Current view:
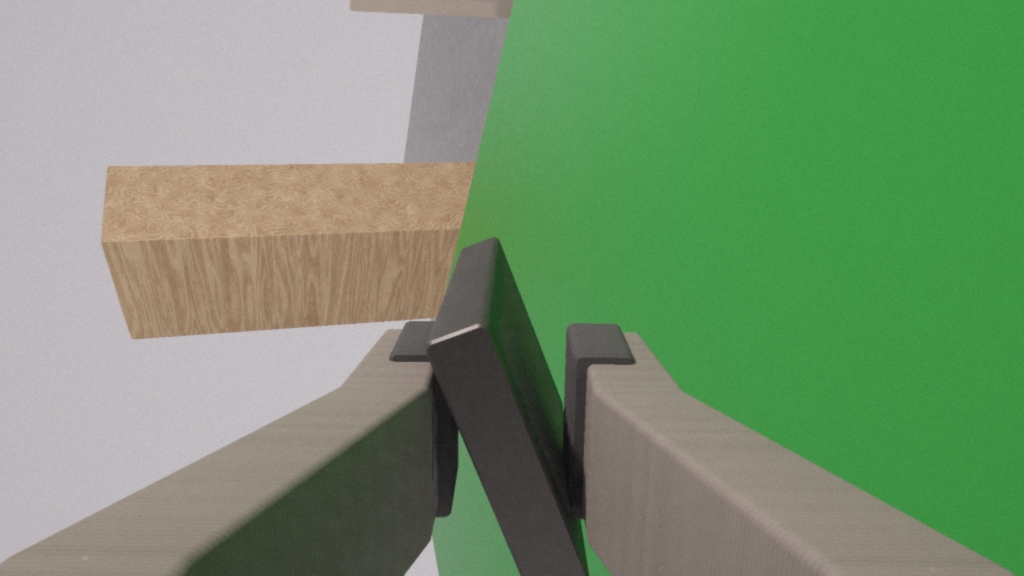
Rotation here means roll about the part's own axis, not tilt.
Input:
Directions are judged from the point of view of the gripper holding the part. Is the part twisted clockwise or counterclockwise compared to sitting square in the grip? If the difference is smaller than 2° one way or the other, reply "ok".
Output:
Counterclockwise
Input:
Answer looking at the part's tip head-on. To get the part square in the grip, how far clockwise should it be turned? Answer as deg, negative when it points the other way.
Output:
-22
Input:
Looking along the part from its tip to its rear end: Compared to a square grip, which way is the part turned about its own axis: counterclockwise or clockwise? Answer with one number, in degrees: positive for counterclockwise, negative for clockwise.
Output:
-22
